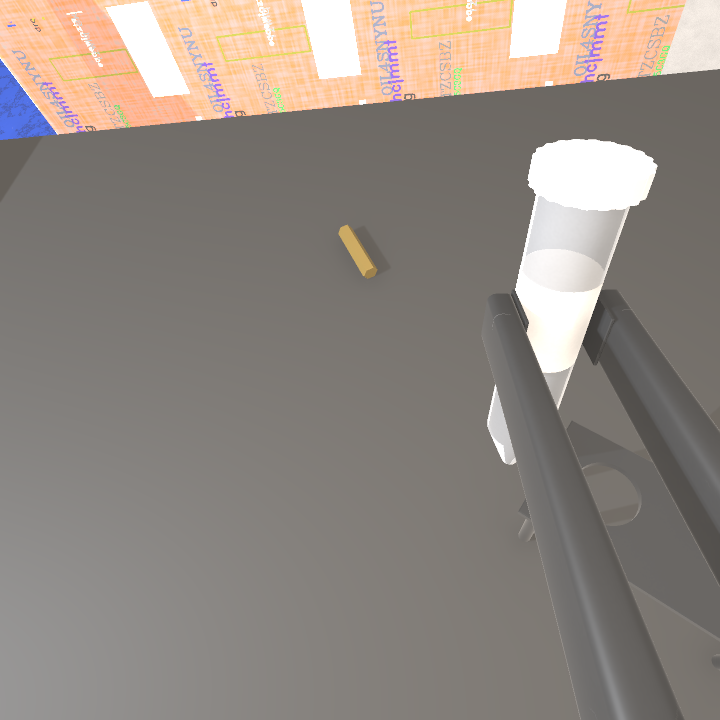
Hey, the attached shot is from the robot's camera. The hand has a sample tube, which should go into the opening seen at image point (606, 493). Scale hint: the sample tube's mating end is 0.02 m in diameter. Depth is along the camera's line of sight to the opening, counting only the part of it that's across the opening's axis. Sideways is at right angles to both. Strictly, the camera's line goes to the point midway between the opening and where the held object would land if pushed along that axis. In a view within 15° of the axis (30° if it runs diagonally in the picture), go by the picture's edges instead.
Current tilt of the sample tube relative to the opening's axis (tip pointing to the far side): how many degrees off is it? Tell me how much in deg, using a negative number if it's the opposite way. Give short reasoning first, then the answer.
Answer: Tip at [508, 458]
50 mm back along its center line: [537, 355]
If it were straight, that would be at [525, 396]
The difference has a component of 46.2 px to the far side
At about 3.13 px/mm, that's 46.2 / 3.13 = 14.8 mm
Its rear end leans asin(14.8 / 50) = 17° that way, so its tip points to the near side
Final answer: -17
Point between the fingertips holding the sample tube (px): [546, 311]
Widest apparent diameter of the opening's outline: 73 px
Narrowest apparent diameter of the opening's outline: 59 px
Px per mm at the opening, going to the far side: 2.7
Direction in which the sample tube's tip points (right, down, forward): [0.03, 0.74, 0.68]
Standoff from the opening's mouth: 6.9 mm
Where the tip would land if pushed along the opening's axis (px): [507, 465]
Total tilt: 18 degrees
